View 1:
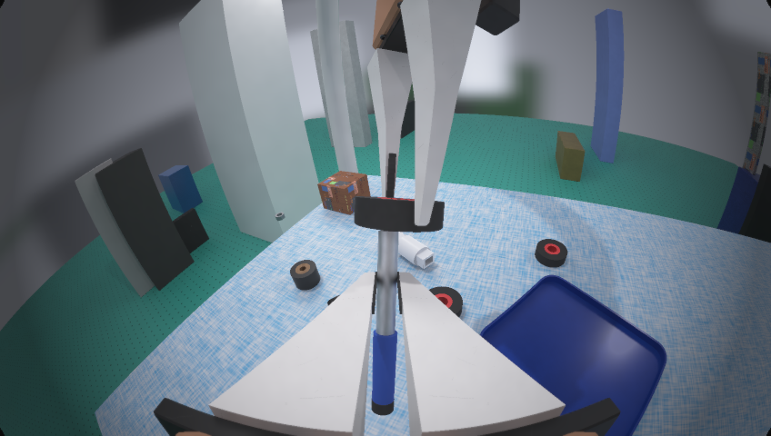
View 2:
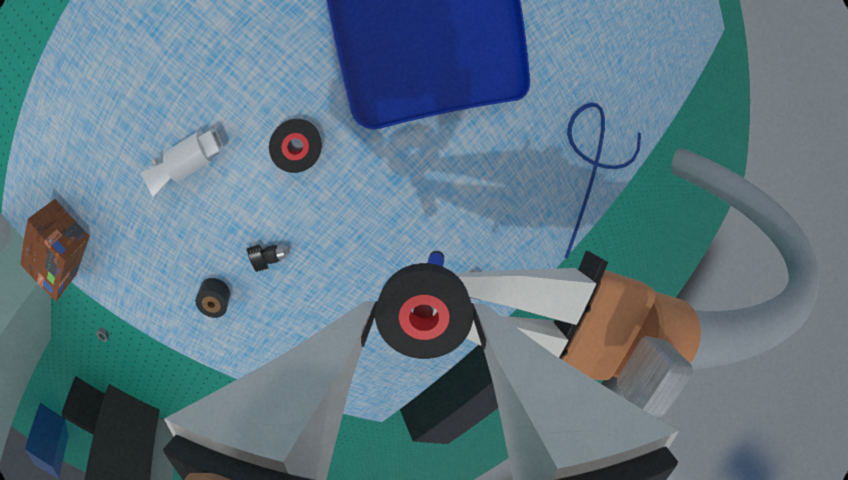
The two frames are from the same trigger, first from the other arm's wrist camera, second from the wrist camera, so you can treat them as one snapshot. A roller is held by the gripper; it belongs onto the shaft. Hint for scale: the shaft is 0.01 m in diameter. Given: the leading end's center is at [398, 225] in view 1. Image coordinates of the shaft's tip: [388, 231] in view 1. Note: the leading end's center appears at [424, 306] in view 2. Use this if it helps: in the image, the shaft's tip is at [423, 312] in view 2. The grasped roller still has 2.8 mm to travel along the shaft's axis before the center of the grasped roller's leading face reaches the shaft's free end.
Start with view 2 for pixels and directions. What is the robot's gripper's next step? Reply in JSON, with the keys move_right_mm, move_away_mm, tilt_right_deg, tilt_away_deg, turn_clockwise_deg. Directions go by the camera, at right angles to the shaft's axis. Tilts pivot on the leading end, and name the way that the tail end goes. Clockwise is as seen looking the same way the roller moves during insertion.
{"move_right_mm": 0.2, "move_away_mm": 4.7, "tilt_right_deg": -5, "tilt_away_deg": 1, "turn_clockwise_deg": 0}
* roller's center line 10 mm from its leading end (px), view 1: [399, 205]
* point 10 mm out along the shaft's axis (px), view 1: [389, 210]
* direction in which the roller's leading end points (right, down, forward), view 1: [-0.06, 0.99, 0.10]
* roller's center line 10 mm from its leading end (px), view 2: [424, 315]
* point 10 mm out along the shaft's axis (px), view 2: [420, 321]
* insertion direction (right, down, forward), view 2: [0.10, -0.19, 0.98]
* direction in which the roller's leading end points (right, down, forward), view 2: [0.01, -0.19, 0.98]
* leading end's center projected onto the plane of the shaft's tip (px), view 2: [425, 303]
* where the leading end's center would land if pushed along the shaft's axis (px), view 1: [398, 231]
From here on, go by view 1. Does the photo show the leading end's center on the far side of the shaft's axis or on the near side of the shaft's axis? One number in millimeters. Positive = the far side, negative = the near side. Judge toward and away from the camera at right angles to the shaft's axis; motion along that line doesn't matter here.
+1
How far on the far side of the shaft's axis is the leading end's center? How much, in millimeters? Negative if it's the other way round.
+1
